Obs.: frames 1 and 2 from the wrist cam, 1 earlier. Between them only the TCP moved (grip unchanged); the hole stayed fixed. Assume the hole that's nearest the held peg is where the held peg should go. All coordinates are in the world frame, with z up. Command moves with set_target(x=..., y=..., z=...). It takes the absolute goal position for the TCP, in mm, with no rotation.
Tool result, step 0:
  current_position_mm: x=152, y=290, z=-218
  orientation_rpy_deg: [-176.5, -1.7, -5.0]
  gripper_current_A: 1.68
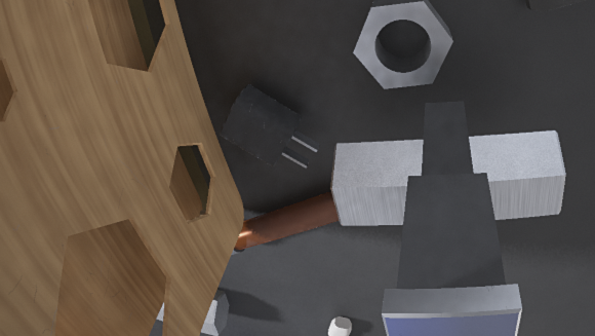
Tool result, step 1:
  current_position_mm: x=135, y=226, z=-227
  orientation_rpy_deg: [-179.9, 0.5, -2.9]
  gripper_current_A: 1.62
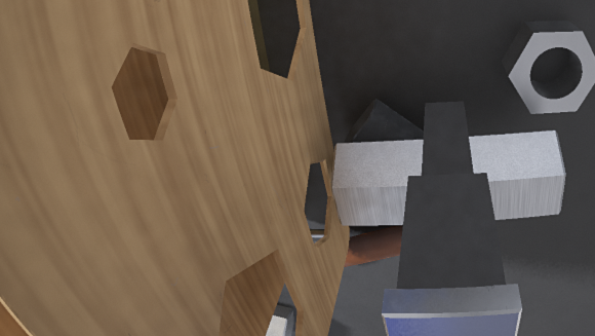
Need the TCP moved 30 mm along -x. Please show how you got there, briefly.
Now at x=135, y=226, z=-227
Move by x=-30, y=0, z=0
x: 135 - 30 = 105
y: 226 + 0 = 226
z: -227 + 0 = -227
So: set_target(x=105, y=226, z=-227)

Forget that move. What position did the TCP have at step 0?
x=152, y=290, z=-218

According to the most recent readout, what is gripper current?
1.62 A
